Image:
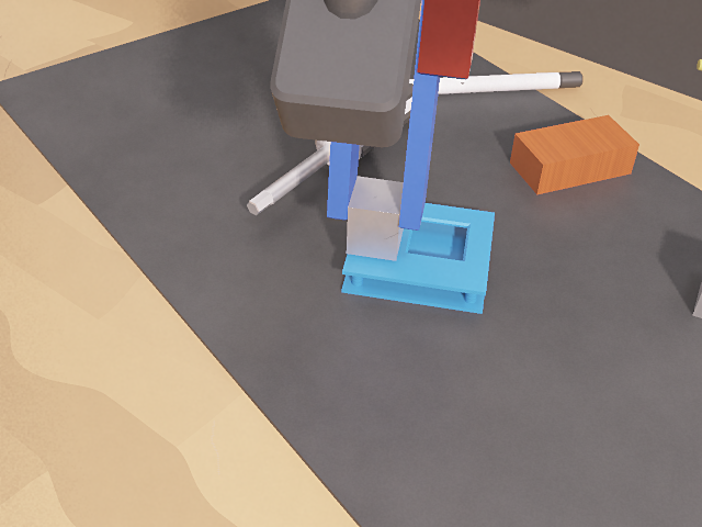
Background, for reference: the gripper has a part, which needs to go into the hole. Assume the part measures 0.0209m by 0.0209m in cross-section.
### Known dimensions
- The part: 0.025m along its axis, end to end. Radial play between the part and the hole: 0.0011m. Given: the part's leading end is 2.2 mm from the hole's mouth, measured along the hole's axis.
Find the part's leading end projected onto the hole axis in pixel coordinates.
[438, 233]
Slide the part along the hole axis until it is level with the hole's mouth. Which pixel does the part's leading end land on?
[375, 245]
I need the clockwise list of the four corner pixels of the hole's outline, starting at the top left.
[415, 217], [467, 224], [462, 259], [407, 251]
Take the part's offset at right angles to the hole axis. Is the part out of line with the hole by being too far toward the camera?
Yes
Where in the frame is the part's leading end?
[375, 241]
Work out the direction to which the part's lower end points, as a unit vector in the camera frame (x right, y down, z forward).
[-0.03, 0.74, 0.67]
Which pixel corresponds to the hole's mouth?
[438, 237]
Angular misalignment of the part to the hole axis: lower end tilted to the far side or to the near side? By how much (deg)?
0°
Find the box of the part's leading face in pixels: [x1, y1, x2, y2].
[346, 222, 403, 261]
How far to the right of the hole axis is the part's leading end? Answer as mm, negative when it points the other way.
-26
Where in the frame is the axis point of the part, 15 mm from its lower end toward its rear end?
[377, 213]
